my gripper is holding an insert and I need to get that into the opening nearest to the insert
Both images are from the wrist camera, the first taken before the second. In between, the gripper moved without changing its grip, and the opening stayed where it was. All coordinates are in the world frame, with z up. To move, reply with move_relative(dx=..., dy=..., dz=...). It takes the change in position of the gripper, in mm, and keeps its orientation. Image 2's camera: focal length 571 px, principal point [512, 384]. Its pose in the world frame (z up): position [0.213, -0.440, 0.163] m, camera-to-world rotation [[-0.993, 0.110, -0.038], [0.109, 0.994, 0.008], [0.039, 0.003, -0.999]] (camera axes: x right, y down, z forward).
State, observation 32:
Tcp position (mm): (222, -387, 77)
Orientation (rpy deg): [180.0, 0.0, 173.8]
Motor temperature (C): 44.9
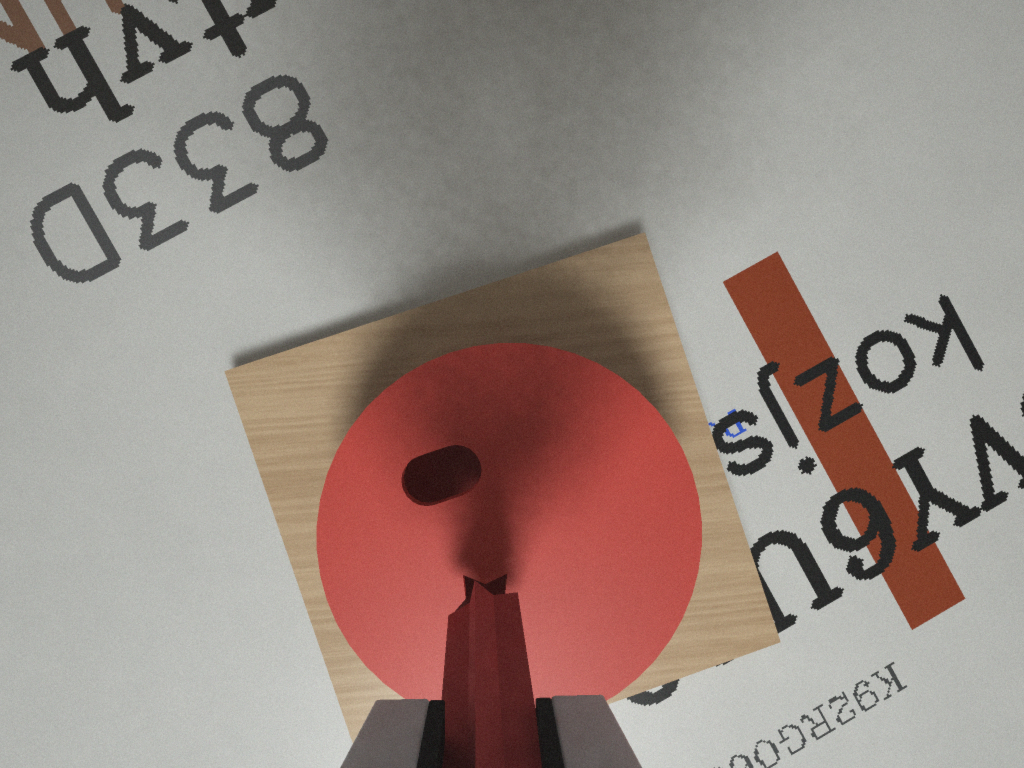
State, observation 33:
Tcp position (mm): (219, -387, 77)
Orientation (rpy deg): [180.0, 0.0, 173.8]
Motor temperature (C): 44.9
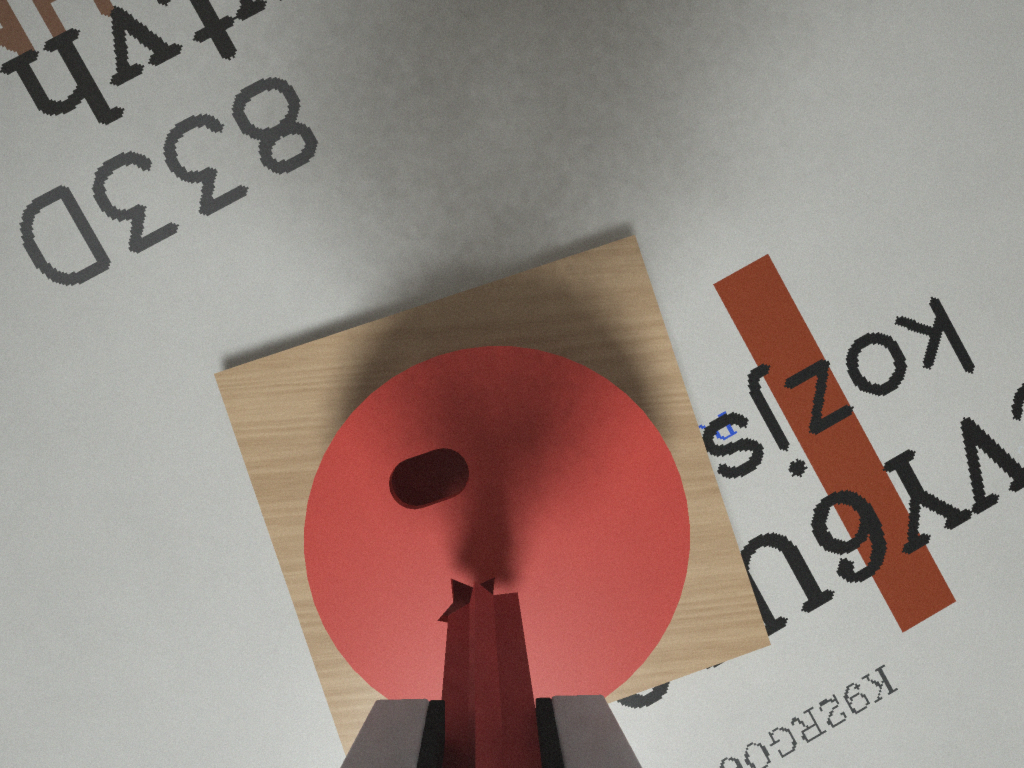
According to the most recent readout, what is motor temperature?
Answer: 44.9 C
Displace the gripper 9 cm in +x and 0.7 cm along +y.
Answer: move_relative(dx=90, dy=7, dz=0)
